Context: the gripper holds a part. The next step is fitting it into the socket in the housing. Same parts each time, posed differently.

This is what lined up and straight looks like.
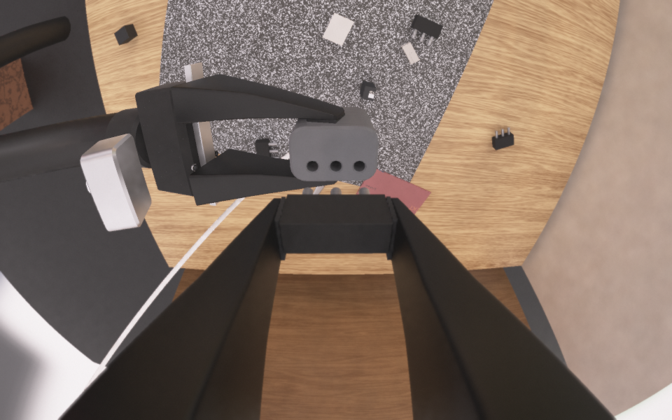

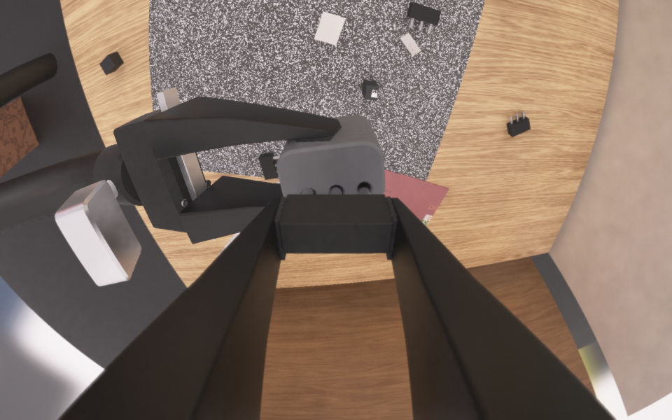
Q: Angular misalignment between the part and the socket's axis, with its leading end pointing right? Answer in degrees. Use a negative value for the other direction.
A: 0

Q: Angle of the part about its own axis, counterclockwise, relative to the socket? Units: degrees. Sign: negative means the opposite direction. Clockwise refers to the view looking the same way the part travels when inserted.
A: -7

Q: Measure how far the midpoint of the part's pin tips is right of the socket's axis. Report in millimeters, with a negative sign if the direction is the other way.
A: -0.2

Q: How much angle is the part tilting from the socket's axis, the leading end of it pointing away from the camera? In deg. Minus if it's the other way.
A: 0

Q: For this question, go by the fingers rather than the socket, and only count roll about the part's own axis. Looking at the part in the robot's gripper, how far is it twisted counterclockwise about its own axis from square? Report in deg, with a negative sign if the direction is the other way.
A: 0

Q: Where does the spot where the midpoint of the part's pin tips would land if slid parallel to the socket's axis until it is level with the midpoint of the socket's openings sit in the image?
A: [335, 191]

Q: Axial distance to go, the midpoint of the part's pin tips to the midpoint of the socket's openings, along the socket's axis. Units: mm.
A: 0.2 mm

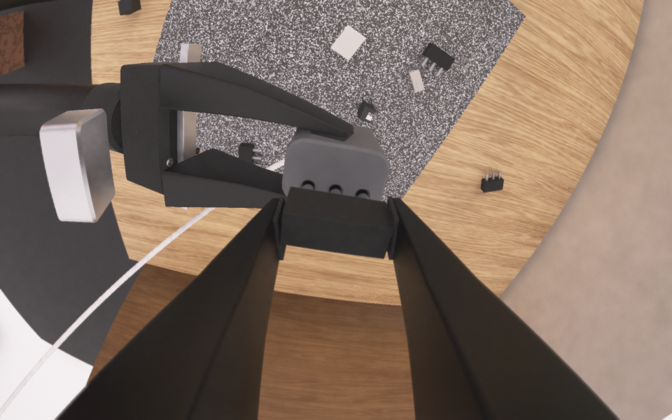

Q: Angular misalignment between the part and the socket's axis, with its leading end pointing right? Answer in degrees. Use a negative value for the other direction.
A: 0

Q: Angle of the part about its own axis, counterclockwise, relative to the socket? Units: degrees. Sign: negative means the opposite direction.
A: 0

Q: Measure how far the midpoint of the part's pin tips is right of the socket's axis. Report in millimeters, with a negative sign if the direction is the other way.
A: 0.1

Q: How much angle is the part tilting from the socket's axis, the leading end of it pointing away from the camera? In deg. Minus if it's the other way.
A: -1

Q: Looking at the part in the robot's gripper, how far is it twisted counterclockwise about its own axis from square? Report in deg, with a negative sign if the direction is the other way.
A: -11

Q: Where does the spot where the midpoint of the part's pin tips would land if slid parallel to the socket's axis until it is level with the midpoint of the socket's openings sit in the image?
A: [335, 191]

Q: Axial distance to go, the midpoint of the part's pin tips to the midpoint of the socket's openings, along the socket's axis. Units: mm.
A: 1.8 mm

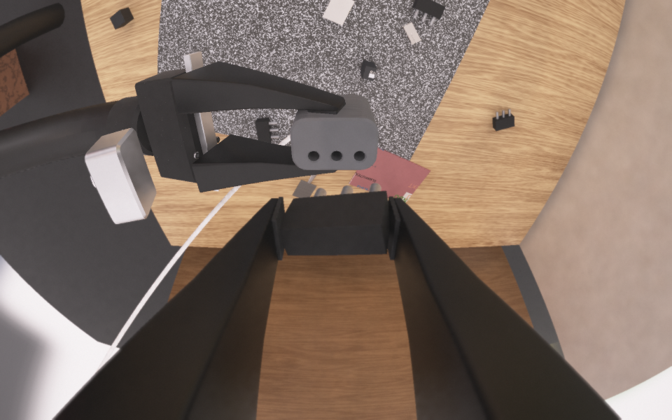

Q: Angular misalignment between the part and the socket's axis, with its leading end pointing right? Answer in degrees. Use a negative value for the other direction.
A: 13

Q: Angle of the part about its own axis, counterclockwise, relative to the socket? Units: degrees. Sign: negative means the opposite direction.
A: 14

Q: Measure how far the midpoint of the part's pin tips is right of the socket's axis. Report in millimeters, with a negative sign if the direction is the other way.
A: 4.7

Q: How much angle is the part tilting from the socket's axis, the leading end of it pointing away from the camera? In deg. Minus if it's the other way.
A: 1

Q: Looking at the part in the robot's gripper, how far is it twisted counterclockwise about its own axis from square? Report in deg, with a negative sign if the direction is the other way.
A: 14

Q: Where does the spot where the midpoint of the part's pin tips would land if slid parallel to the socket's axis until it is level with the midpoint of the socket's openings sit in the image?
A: [345, 154]

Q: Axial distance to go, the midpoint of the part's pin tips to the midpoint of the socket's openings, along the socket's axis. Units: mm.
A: 32.7 mm

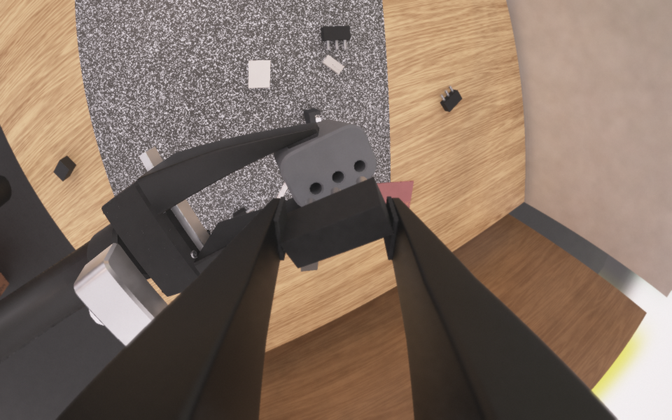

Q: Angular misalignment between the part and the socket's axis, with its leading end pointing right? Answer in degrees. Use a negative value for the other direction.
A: 16

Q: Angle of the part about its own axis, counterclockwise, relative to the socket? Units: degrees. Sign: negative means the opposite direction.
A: 4

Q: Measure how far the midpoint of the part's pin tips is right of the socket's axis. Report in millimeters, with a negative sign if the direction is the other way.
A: -5.7

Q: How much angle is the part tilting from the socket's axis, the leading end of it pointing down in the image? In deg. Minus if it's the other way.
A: -11

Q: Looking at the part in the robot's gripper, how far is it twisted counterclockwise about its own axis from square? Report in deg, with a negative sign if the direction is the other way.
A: 25

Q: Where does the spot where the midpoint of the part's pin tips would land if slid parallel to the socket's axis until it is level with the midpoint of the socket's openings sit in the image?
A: [327, 182]

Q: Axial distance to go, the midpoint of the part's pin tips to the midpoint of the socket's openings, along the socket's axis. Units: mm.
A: 15.2 mm

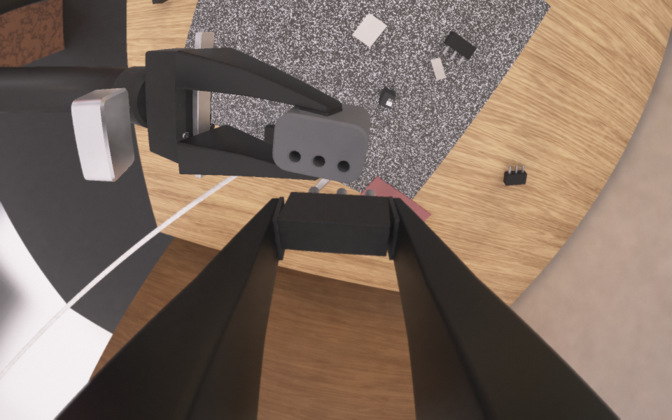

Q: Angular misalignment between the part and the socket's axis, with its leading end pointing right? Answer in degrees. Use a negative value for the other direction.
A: -1

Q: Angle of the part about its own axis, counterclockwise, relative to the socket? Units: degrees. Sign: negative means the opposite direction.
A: 10

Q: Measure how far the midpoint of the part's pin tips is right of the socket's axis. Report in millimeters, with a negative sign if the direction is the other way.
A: 14.5

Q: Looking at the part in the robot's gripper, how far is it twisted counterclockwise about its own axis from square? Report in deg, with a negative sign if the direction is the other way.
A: 0

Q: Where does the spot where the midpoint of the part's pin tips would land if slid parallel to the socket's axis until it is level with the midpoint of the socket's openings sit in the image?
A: [345, 176]

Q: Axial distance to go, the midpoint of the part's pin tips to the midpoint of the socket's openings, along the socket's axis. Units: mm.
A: 17.2 mm

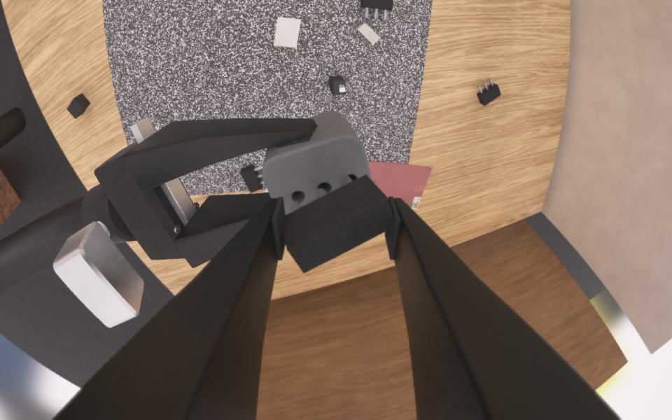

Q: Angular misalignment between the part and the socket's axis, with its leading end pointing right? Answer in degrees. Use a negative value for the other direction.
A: -9

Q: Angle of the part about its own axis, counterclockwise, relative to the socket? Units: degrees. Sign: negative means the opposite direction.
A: 6

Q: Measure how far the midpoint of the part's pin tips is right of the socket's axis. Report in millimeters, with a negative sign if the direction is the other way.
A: -2.0

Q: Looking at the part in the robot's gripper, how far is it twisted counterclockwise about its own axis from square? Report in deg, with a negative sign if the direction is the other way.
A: 21

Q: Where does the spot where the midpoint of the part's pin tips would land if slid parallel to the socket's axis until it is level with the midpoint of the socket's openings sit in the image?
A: [320, 190]

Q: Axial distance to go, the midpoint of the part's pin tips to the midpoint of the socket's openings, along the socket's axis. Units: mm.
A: 2.3 mm

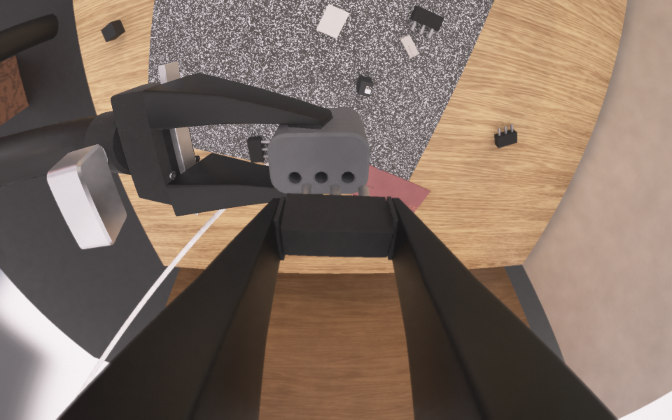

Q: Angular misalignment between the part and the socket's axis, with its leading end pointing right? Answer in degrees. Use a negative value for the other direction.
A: -1

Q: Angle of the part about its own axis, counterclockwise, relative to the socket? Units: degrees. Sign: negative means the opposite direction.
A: -3

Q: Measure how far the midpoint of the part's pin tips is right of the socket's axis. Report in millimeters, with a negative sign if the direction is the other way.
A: 6.1

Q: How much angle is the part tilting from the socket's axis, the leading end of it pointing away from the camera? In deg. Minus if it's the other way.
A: -6

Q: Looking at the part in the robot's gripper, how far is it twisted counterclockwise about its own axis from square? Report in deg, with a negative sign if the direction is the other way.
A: -3

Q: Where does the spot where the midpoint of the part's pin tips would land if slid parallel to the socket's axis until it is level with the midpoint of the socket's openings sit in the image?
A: [335, 178]

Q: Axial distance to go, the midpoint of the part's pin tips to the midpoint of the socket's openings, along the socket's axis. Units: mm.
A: 8.6 mm
